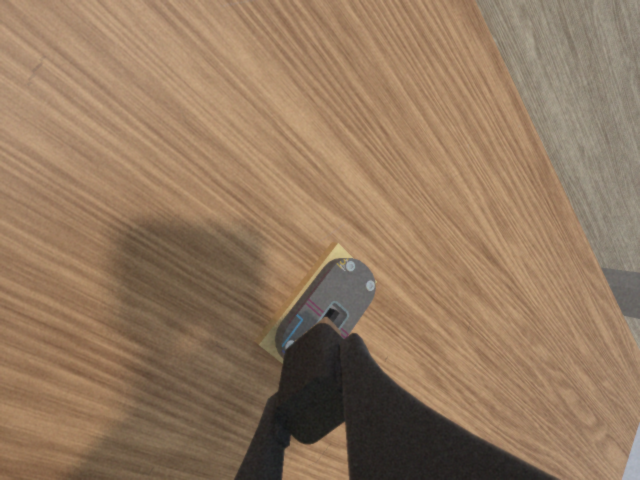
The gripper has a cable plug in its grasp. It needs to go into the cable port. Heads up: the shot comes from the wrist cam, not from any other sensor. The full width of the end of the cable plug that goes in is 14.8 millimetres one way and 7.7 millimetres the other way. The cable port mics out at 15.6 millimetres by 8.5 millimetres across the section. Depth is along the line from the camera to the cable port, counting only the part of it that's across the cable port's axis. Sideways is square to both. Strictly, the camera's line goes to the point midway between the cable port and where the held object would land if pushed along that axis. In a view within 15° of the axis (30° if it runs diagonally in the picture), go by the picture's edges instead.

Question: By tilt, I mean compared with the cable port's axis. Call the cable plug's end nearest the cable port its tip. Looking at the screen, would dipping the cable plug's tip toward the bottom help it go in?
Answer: Yes
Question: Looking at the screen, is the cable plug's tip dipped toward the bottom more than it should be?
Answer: No
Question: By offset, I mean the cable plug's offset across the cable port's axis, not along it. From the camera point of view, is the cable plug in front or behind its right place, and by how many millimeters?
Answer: In front, 14 mm
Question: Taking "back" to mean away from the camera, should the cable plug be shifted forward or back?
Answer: back
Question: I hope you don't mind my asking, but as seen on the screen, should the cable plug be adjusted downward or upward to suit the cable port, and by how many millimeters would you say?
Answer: Upward, 6 mm
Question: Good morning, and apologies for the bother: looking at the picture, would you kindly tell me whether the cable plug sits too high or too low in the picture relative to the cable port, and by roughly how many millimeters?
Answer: Too low, by 6 mm
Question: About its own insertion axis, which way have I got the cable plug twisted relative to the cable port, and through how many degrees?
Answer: Clockwise, through 4 degrees.
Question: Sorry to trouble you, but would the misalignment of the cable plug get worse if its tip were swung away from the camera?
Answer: Yes
